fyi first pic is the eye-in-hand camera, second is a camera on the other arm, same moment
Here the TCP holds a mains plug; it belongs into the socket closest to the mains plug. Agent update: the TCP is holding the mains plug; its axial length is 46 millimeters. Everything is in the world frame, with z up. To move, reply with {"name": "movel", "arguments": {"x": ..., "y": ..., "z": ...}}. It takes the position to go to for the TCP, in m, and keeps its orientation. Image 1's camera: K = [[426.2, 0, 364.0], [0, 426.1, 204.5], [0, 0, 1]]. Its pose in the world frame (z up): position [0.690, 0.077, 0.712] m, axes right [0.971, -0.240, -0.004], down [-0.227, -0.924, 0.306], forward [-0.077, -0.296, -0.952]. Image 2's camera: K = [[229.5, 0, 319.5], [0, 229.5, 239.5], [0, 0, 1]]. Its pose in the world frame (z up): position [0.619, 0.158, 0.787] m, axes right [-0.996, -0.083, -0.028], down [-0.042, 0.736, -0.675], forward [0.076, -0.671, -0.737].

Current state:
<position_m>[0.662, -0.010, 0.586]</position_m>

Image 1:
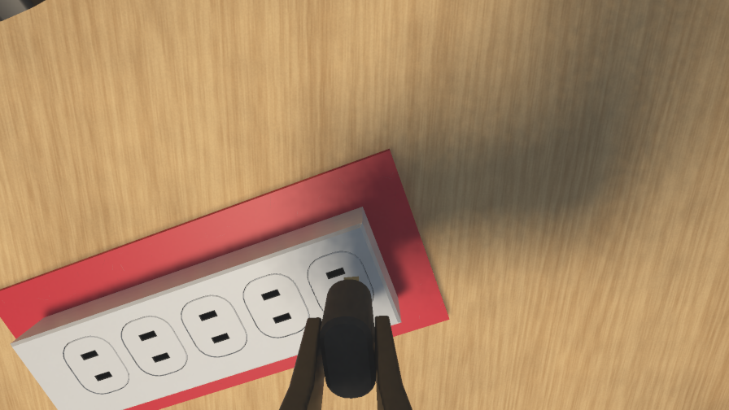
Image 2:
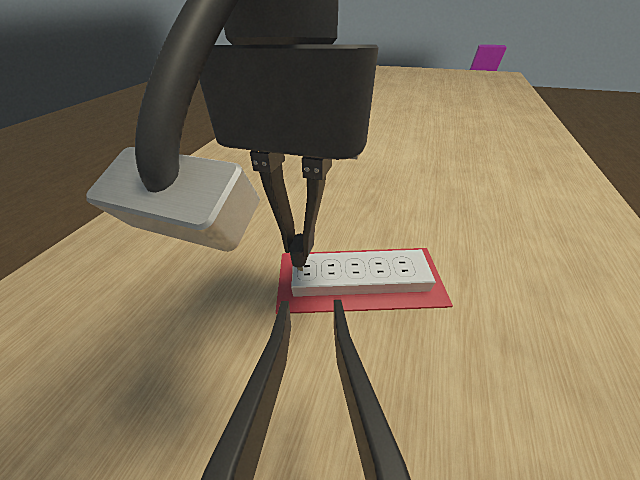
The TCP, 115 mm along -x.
{"name": "movel", "arguments": {"x": 0.547, "y": -0.010, "z": 0.586}}
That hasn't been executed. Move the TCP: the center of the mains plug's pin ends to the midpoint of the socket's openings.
{"name": "movel", "arguments": {"x": 0.656, "y": -0.010, "z": 0.578}}
